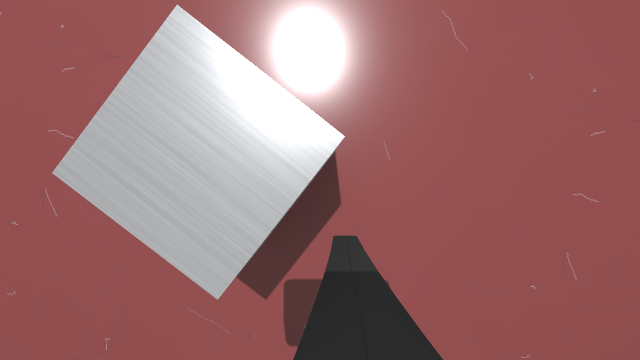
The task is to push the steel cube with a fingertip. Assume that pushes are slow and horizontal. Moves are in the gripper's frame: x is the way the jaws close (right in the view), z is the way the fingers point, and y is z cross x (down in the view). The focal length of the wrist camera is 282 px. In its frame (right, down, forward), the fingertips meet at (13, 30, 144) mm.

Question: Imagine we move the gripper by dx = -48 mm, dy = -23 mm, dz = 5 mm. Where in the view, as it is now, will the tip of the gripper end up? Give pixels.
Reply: (250, 192)

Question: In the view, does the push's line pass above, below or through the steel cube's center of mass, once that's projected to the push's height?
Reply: Below it

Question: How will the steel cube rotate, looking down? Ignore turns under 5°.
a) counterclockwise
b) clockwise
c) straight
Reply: b

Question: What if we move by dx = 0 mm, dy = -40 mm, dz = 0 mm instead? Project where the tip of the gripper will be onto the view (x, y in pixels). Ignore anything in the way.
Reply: (346, 161)
